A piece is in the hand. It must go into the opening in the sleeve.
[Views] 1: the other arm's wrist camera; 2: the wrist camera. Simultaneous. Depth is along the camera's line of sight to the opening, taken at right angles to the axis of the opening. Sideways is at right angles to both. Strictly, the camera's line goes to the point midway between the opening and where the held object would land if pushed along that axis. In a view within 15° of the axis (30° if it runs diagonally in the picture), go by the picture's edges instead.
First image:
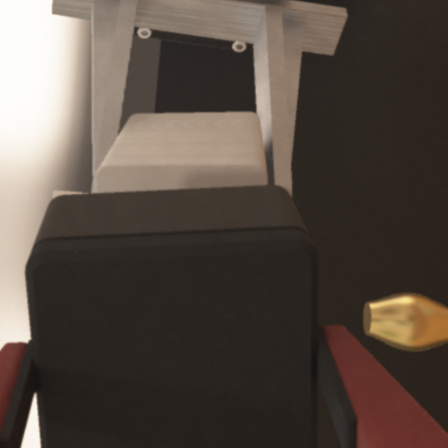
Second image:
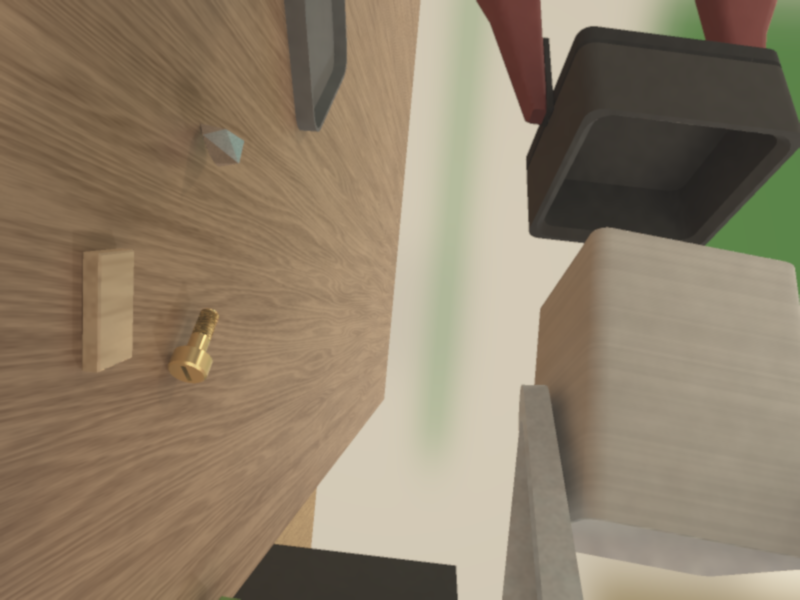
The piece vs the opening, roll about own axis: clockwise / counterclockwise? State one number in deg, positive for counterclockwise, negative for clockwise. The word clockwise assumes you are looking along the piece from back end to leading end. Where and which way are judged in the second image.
0
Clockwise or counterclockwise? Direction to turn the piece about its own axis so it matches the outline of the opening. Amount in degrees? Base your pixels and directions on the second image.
0°
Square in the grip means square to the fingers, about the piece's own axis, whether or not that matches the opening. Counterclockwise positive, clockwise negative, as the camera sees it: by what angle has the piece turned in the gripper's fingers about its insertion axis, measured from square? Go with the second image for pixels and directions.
-10°
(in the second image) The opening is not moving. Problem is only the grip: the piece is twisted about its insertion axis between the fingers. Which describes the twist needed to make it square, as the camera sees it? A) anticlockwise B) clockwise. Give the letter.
A
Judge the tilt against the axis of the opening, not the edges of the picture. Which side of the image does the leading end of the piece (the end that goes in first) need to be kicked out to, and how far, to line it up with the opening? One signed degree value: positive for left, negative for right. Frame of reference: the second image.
6°
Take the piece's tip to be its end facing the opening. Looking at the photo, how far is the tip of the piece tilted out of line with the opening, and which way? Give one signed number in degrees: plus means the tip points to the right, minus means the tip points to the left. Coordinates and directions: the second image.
6°
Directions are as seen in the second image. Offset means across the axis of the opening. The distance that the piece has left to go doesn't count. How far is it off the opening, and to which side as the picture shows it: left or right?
2.6 mm to the left
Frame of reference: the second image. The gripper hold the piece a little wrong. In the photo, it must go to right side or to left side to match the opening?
Right side
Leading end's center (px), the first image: (183, 246)
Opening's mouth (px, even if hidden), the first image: (173, 301)
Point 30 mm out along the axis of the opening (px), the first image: (171, 236)
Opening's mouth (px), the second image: (650, 192)
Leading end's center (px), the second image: (652, 291)
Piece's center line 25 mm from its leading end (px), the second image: (653, 405)
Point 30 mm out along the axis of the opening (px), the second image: (668, 308)
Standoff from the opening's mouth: 26.0 mm
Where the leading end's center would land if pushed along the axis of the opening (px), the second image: (637, 192)
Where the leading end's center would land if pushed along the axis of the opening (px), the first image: (187, 303)
